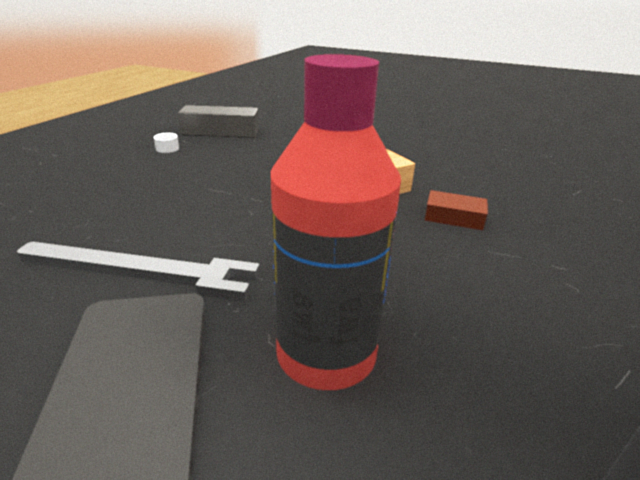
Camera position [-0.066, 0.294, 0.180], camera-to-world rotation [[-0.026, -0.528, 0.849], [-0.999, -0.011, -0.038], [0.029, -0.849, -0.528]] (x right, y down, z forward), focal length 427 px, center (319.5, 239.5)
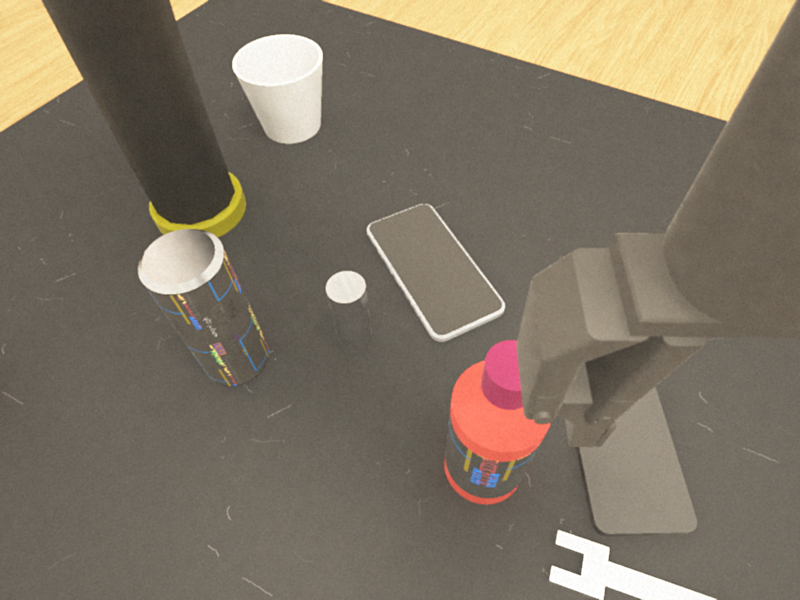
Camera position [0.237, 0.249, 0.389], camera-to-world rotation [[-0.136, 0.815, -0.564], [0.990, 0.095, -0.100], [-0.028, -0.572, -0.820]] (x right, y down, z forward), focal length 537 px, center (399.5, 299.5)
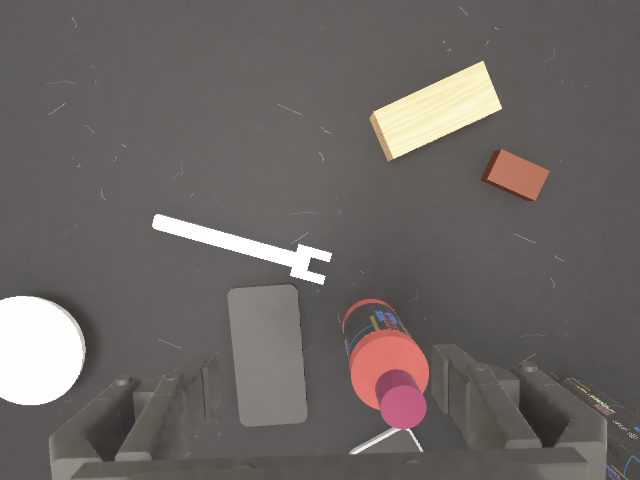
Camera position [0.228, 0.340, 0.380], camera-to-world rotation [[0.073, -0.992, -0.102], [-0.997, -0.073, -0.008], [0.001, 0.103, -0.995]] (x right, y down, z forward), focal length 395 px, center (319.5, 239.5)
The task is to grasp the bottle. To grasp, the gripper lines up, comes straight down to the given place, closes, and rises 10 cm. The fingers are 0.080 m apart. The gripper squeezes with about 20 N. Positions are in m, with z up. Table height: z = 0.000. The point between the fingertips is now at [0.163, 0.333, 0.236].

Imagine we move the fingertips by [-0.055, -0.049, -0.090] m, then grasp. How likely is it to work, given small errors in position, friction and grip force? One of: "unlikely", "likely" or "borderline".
likely
